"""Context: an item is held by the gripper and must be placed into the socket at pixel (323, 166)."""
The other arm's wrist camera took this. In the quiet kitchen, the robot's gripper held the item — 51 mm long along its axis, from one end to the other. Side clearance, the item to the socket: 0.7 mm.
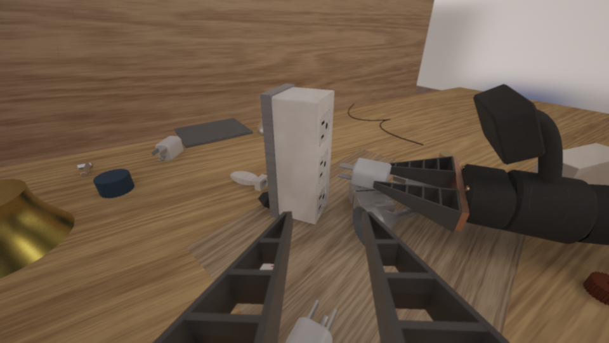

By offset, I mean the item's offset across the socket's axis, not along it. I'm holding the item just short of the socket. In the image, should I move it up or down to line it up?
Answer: down
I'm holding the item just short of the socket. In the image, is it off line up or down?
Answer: up
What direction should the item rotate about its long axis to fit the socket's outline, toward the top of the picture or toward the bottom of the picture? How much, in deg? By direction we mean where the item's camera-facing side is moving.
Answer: Hard to tell from this view: probably between 15° up and 16° down. I'd look again from closer, or from another side.
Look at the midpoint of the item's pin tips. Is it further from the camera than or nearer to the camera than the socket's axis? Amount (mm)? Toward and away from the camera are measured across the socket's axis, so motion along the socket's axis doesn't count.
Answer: Hard to tell from this view: somewhere between 24.0 mm further and 40.0 mm further. I'd look again from closer, or from another side.
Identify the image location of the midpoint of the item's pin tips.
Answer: x=340, y=167
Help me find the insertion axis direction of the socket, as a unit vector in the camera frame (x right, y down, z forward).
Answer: [-0.93, -0.18, 0.32]
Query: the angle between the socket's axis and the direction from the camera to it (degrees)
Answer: 75°
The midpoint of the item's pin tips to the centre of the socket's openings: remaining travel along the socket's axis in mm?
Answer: 9.9 mm
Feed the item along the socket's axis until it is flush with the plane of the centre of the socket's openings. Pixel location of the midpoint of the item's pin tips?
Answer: x=331, y=166
